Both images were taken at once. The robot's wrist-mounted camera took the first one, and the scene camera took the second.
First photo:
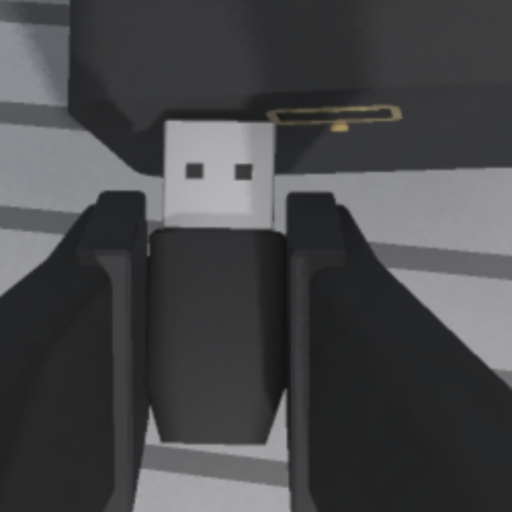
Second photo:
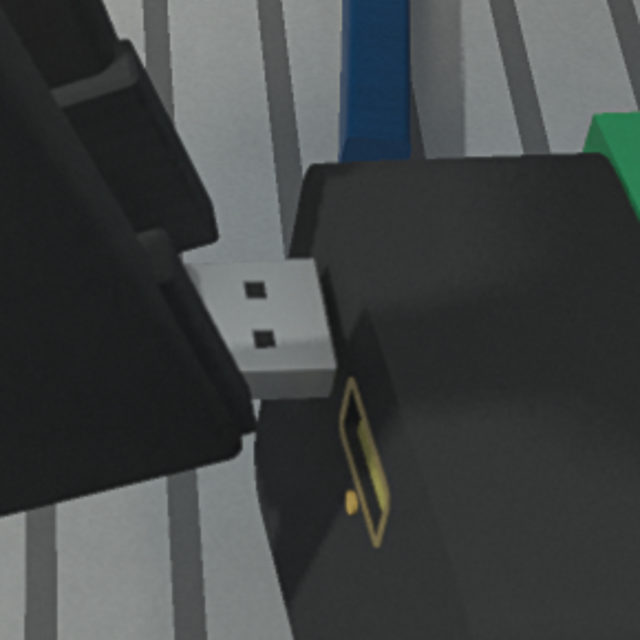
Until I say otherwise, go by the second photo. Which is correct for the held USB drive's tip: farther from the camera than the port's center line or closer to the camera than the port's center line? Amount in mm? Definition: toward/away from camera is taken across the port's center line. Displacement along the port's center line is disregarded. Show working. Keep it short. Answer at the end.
The second photo: tip at [323, 327], port at [364, 461]
The first photo: tip at [220, 123], port at [334, 115]
Let g be the gap along the axis, d the offset away from the second photo's camera, and s the offset downward in the second photo
s ≈ -11.6 mm
In the second photo it looks 2.6 mm out along the axis: 0.97 g + 0.26 d + 0.01 s = 2.6
In the first photo it looks -12.5 mm across the axis (right is positive): -0.6 d + 0.8 s = -12.5
Solving: g = 1.4 mm, d = 5.4 mm
Answer: Farther, 5.4 mm
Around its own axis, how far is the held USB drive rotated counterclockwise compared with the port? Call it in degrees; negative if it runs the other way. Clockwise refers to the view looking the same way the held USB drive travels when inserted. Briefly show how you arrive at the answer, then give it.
Across its tip, its midline runs from [312, 272] to [335, 383]
Matched to the port, that would run from [311, 279] to [336, 376]
So it's rolled about 9° clockwise
Answer: -9
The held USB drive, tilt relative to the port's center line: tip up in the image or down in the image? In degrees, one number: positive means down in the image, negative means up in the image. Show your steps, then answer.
Tip at [323, 327]
10 mm back along its center line: [206, 331]
If it were straight, that would be at [207, 331]
The difference has a component of 0.2 px down in the image
At about 11.42 px/mm, that's 0.2 / 11.42 = 0.0 mm
Its rear end leans asin(0.0 / 10) = 0° that way
Answer: 0
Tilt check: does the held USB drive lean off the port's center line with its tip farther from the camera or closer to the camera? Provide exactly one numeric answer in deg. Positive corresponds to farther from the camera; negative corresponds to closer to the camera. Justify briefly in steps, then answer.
Tip at [323, 327]
10 mm back along its center line: [206, 331]
If it were straight, that would be at [207, 331]
The difference has a component of 1.1 px farther from the camera
At about 2.38 px/mm, that's 1.1 / 2.38 = 0.5 mm
Its rear end leans asin(0.5 / 10) = 3° that way, so its tip points closer to the camera
Answer: -3
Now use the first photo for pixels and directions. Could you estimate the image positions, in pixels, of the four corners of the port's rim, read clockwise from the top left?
[274, 112], [390, 107], [393, 118], [280, 122]
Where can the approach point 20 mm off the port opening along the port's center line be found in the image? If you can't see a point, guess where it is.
[337, 295]
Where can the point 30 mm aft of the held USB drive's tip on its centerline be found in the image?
[214, 401]
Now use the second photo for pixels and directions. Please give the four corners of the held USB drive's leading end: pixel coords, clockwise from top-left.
[315, 257], [338, 368], [331, 398], [308, 287]
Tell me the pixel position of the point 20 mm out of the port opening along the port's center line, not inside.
[124, 468]
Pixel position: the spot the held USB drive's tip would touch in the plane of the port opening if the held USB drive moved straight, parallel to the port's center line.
[339, 326]
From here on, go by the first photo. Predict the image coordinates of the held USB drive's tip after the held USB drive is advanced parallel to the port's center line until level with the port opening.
[220, 111]
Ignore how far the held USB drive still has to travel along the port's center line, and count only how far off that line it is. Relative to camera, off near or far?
Near
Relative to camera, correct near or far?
Far
